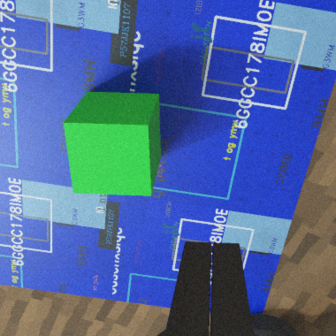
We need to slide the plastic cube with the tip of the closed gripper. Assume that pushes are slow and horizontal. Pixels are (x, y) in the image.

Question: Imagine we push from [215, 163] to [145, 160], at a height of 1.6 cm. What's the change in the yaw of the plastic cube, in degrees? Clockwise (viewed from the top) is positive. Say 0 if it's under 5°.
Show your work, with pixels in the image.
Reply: In the image, it goes mostly left.
The center of mass is at [117, 141]. Projected to the push's height, it's at [120, 134].
The push's line passes below the center of mass.
Pushing left, below the center of mass, turns it clockwise.
Answer: 34
